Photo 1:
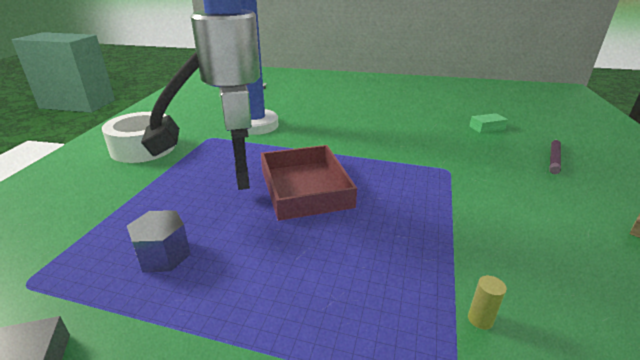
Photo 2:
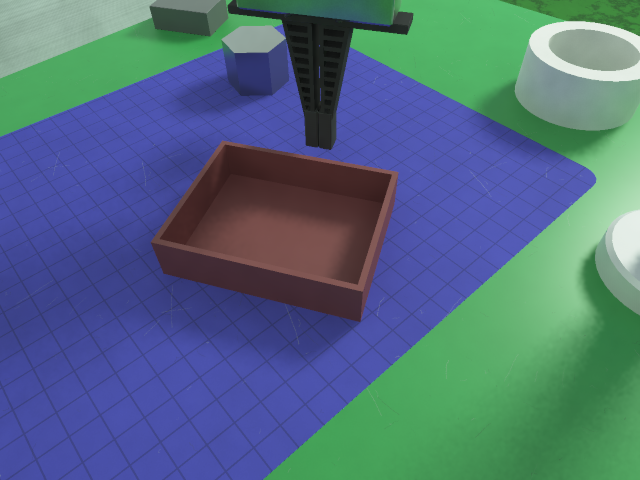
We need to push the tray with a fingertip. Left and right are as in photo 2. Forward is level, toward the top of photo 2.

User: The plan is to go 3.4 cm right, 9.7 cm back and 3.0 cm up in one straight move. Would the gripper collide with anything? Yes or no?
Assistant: Yes
